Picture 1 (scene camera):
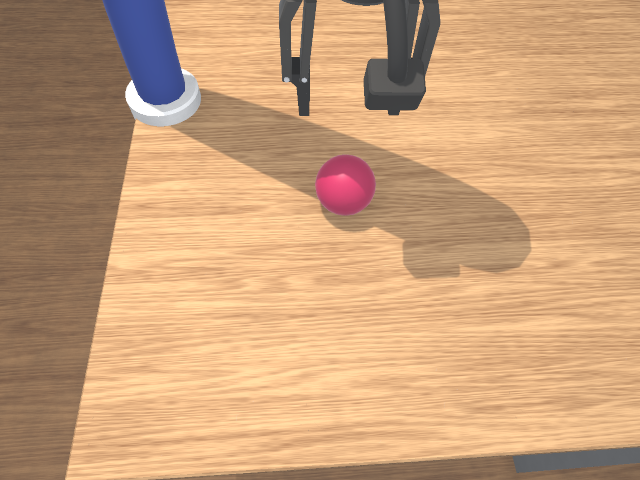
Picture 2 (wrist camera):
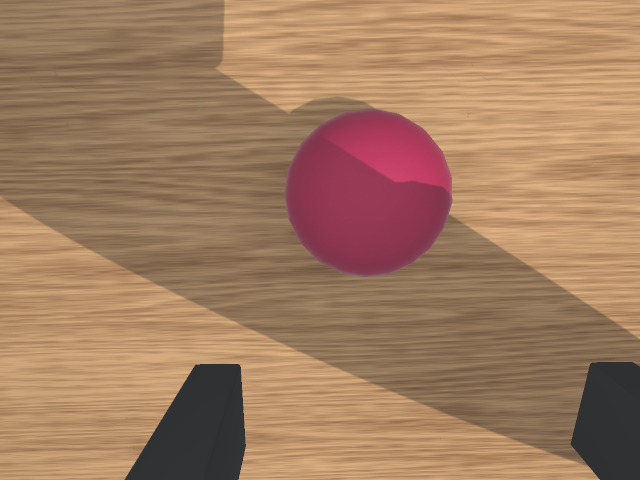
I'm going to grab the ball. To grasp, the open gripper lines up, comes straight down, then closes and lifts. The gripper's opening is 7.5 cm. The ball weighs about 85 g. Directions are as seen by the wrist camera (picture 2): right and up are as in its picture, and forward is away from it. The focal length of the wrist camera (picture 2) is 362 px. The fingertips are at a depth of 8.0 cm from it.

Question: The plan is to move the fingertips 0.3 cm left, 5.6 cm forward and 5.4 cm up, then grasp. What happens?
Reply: It's held firmly, and lifts cleanly.

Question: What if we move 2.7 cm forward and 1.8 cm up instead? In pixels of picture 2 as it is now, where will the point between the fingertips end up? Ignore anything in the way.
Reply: [389, 305]

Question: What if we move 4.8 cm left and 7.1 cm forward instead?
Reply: [254, 328]

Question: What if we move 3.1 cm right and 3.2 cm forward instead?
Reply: [487, 359]

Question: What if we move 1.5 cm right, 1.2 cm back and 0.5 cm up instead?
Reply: [508, 409]

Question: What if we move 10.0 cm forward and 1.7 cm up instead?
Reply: [361, 280]

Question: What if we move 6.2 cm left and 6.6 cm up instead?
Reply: [132, 108]
